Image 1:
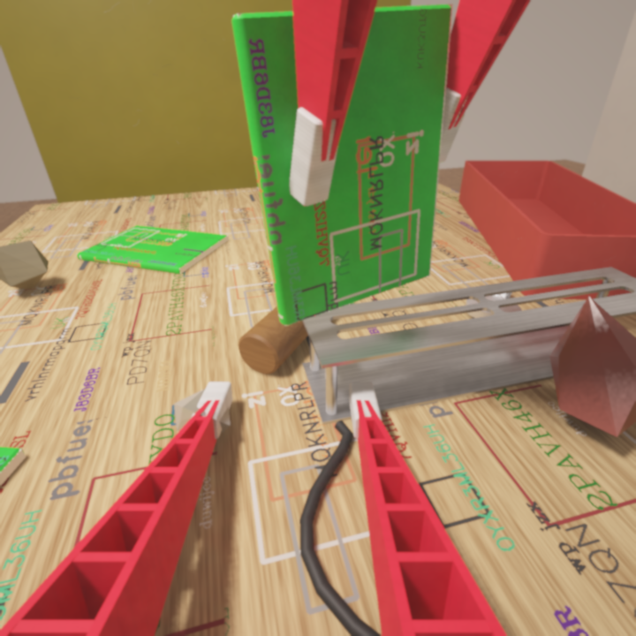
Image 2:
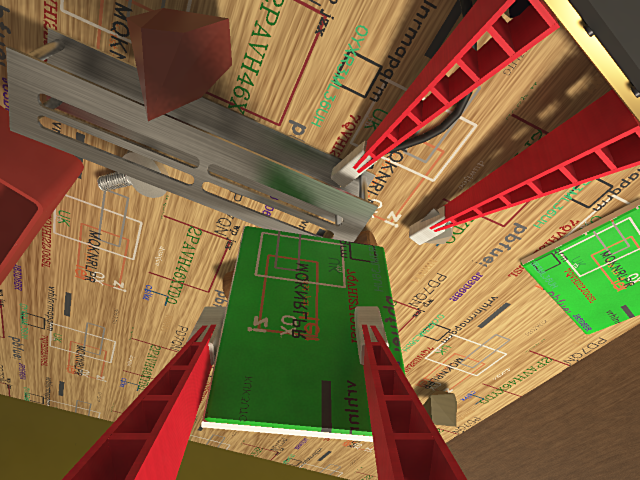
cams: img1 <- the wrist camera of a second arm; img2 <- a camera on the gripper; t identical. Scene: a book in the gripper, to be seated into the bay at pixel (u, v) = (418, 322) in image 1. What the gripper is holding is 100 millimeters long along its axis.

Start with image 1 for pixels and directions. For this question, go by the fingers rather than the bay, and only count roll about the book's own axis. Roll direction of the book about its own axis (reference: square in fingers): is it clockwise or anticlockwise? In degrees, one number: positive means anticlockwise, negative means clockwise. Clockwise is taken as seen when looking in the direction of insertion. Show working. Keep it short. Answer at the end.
Across its leading end, its midline runs from x=283, y=323 to x=425, y=275
Square in the fingers, that would run from x=292, y=331 to x=413, y=269
So it's rolled about 12° clockwise
So: -12

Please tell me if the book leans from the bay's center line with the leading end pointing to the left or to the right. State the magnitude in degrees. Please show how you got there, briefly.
Leading end at x=359, y=297
50 mm back along its center line: x=356, y=180
If it were straight, that would be at x=364, y=179
The difference has a component of 7.8 px to the left
At about 2.71 px/mm, that's 7.8 / 2.71 = 2.9 mm
Its tail end leans asin(2.9 / 50) = 3° that way, so its leading end points to the right
So: 3 deg right

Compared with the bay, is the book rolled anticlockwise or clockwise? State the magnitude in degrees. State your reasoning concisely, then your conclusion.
Across its leading end, its midline runs from x=283, y=323 to x=425, y=275
Matched to the bay, that would run from x=278, y=313 to x=435, y=282
So it's rolled about 13° anticlockwise
So: 13 deg anticlockwise

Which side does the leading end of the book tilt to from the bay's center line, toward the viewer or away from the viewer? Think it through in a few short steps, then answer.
Leading end at x=359, y=297
50 mm back along its center line: x=356, y=180
If it were straight, that would be at x=364, y=179
The difference has a component of 1.0 px toward the viewer
At about 0.7 px/mm, that's 1.0 / 0.7 = 1.4 mm
Its tail end leans asin(1.4 / 50) = 2° that way, so its leading end points away from the viewer
So: away
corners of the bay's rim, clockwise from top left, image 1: x=336, y=330, x=486, y=307, x=495, y=314, x=341, y=339
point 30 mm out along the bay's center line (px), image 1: x=426, y=261
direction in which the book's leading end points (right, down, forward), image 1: [0.08, 0.84, 0.54]
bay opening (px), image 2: x=277, y=196
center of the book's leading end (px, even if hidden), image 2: x=315, y=239
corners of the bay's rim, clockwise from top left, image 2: x=210, y=162, x=344, y=218, x=338, y=227, x=207, y=174
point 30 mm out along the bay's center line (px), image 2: x=269, y=233
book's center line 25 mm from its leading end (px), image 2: x=314, y=274
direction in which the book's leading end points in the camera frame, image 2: [0.00, -0.67, 0.74]
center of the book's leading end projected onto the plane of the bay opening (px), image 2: x=316, y=224
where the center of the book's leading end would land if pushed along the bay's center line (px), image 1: x=358, y=322
